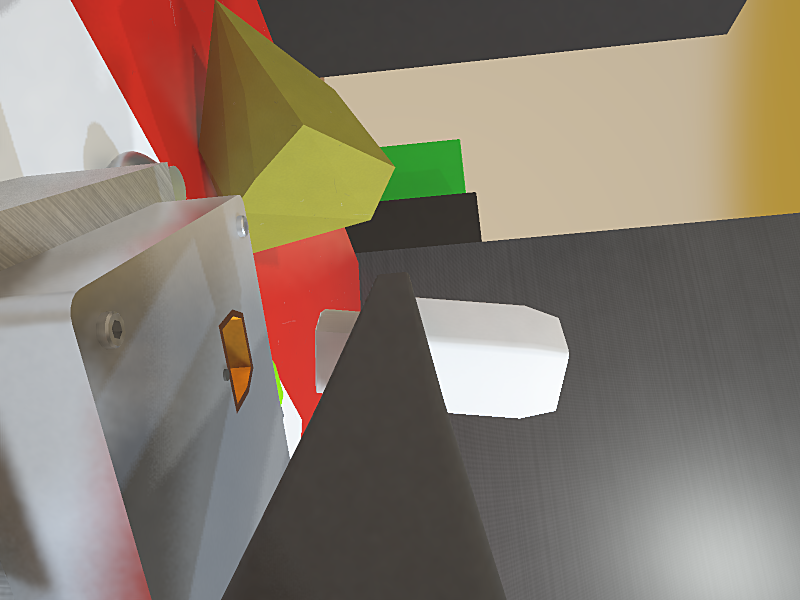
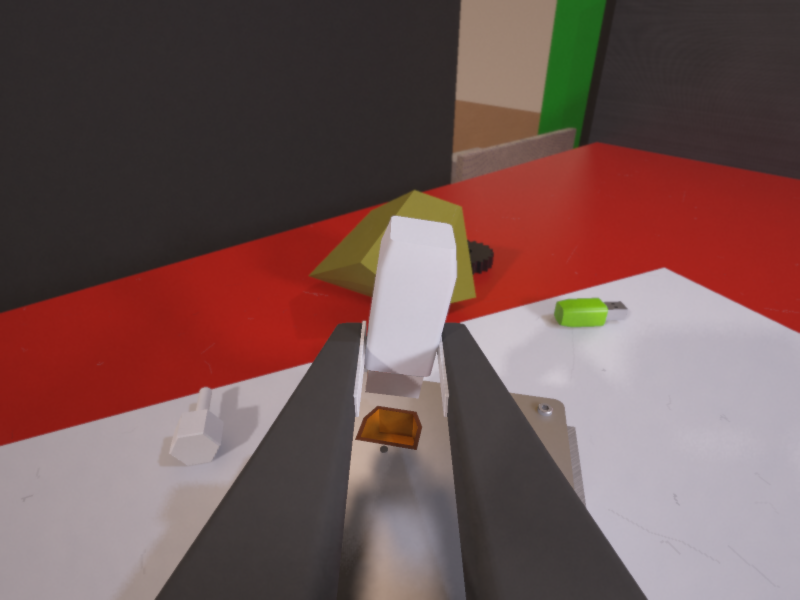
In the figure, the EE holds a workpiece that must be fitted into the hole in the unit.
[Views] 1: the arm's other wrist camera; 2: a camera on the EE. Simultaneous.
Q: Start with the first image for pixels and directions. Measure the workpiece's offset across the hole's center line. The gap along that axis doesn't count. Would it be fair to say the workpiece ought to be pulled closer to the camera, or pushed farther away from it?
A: pulled

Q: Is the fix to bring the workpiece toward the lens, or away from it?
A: Toward the lens, 1.2 mm.

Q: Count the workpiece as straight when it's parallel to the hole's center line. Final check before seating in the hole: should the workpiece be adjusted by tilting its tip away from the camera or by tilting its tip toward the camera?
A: It should be adjusted by tilting its tip 3° away from the camera.

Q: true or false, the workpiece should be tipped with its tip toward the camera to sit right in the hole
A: false

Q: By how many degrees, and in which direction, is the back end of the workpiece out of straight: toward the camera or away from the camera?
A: 3°, away from the camera

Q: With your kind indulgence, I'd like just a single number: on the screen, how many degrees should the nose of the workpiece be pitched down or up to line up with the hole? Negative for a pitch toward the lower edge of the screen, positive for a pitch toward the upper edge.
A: -9°
